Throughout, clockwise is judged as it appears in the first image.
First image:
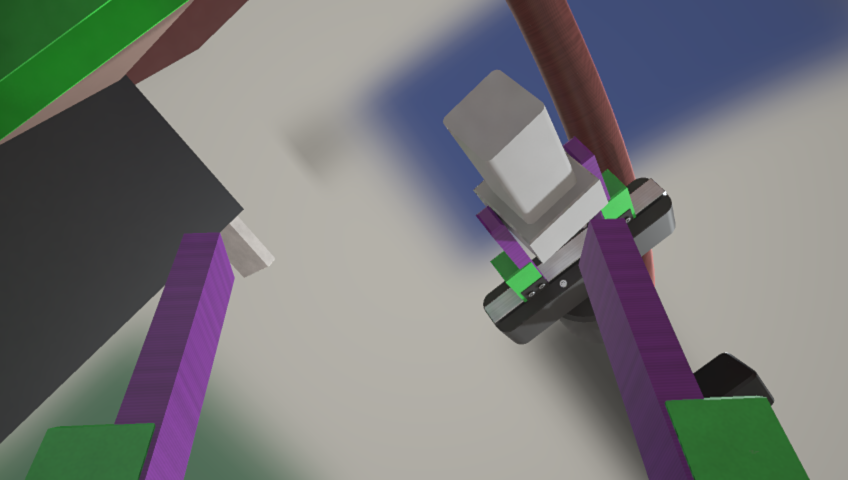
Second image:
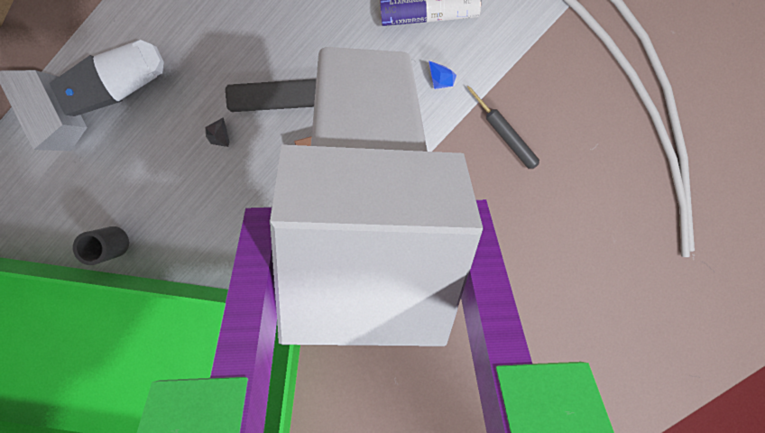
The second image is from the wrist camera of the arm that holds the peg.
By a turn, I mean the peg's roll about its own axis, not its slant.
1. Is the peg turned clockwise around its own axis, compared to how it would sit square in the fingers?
No
